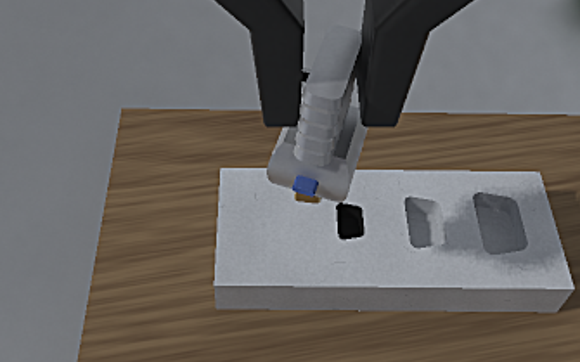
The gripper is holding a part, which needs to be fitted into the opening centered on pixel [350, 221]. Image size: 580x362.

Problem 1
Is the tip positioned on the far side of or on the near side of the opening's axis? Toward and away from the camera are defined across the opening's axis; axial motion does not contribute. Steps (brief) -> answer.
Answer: Tip at (312, 186), opening at (350, 221)
Gap along the axis ≈ 29.0 mm
Pushed straight in, it lands at (303, 259)
Its miss has a component of 46.0 px to the near side
Scale that way ≈ 3.54 px/mm
Offset = 46.0 / 3.54 = 13.0 mm
Answer: near side

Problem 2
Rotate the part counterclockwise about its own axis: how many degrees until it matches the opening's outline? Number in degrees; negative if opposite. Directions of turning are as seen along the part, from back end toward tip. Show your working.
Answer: Across its tip, its midline runs from (300, 183) to (324, 189)
Matched to the opening, that would run from (299, 186) to (324, 186)
So it's rolled about 18° clockwise
Answer: 18

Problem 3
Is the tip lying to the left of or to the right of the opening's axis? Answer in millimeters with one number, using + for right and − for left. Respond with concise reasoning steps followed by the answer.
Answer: Tip at (312, 186), opening at (350, 221)
Gap along the axis ≈ 29.0 mm
Pushed straight in, it lands at (303, 259)
Its miss has a component of 39.8 px left
Scale that way ≈ 4.2 px/mm
Offset = 39.8 / 4.2 = 9.5 mm
Answer: -9.5

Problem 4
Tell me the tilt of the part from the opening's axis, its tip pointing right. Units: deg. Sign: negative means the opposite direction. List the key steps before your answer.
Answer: Tip at (312, 186)
30 mm back along its center line: (331, 80)
If it were straight, that would be at (324, 80)
The difference has a component of 6.7 px right
At about 5.98 px/mm, that's 6.7 / 5.98 = 1.1 mm
Its back end leans asin(1.1 / 30) = 2° that way, so its tip points left
Answer: -2

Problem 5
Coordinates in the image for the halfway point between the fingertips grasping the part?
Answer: (328, 96)

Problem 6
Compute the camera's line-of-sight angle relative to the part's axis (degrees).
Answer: 37°

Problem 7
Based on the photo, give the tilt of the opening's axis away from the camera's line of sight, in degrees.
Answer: 34°
